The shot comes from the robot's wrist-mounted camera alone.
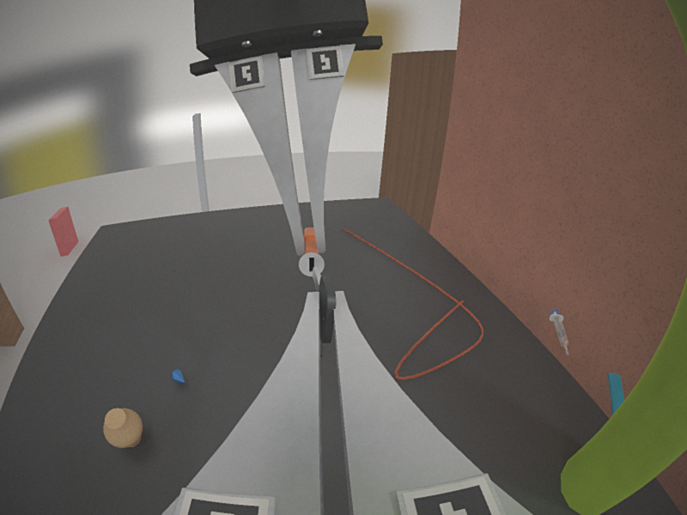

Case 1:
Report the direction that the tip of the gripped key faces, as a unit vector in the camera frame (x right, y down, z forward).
[-0.19, -0.34, 0.92]
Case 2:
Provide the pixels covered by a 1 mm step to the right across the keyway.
1.9
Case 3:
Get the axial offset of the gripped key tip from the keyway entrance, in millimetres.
5.9 mm
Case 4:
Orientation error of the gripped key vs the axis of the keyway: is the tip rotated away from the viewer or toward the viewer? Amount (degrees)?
Toward, 1°
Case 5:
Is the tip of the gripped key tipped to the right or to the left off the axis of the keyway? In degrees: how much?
Left, 5°
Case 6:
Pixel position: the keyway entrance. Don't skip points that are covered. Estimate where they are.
(311, 264)
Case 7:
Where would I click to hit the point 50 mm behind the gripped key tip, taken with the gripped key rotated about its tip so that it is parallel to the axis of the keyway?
(316, 323)
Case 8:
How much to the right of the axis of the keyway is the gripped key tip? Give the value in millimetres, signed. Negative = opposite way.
1.6
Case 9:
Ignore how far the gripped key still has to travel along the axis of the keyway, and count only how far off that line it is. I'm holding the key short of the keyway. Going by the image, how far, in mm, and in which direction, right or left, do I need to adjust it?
1.6 mm, left
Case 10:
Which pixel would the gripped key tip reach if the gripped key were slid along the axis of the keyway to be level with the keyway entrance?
(314, 267)
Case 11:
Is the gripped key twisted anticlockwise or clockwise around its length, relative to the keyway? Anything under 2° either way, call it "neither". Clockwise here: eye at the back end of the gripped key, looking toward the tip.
Clockwise
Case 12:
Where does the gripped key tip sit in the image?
(314, 271)
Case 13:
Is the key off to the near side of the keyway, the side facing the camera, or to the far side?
far
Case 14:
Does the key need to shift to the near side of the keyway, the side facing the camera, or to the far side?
near
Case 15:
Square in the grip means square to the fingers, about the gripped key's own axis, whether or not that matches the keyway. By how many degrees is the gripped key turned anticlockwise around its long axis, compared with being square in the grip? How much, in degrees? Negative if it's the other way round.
-8
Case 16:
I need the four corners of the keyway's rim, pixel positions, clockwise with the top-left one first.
(308, 257), (314, 257), (314, 271), (309, 271)
